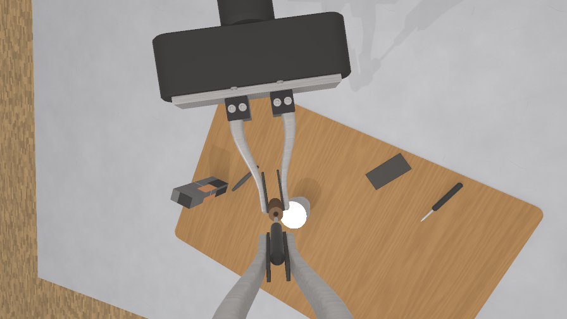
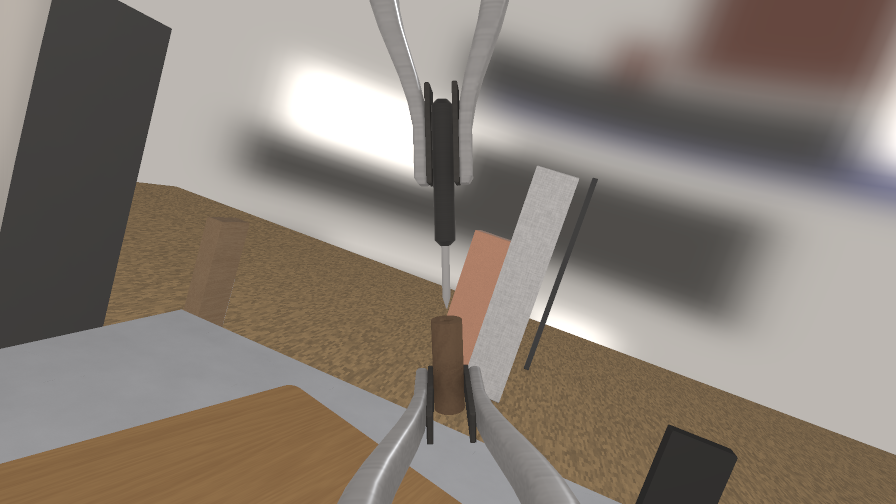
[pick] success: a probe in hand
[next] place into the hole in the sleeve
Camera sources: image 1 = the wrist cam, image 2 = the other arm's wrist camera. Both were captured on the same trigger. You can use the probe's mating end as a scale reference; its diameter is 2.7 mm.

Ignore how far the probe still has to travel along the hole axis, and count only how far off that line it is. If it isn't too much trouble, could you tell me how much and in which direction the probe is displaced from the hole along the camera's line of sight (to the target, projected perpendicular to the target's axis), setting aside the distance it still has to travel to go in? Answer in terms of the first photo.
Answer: 1.1 mm away from the camera
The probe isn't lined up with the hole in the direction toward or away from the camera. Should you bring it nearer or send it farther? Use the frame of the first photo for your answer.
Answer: Nearer
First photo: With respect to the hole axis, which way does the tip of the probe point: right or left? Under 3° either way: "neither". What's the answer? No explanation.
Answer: neither
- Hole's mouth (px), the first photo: (275, 214)
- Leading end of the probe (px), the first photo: (275, 217)
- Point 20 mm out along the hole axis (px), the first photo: (276, 222)
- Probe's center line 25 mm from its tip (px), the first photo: (276, 229)
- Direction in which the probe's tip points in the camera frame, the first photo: [-0.04, -0.08, 1.00]
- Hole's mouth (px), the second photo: (446, 319)
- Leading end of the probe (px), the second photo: (446, 308)
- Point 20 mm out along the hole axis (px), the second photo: (444, 260)
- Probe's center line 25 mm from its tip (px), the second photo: (444, 233)
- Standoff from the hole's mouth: 3.5 mm
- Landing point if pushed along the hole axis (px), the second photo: (447, 318)
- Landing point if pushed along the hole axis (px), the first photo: (275, 215)
